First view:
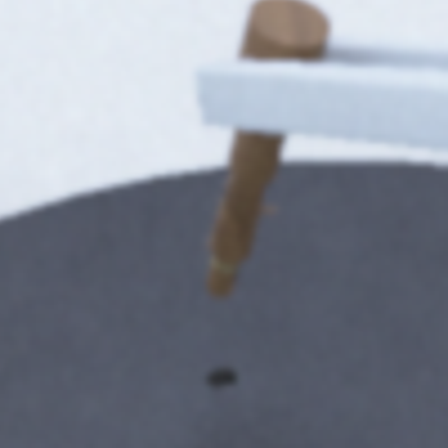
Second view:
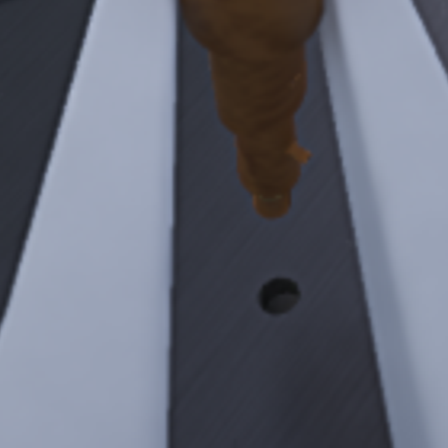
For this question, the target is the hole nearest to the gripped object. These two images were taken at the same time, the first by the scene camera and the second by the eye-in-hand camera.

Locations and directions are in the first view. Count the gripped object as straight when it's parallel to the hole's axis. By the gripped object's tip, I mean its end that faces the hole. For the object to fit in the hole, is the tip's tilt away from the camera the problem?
Yes
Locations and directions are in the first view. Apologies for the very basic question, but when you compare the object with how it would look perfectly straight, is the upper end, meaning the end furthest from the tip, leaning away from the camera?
No
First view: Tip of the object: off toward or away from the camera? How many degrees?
Away, 3.4°
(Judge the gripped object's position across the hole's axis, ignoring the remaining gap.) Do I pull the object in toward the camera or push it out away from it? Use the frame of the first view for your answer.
Pull it in toward the camera, 3 mm.
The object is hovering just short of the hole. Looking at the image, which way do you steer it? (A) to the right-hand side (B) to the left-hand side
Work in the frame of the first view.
B
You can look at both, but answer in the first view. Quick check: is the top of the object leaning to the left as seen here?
No.
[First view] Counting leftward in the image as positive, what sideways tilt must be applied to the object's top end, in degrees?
15.6°
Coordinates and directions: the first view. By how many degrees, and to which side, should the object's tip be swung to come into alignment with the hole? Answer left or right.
15.6 degrees, right
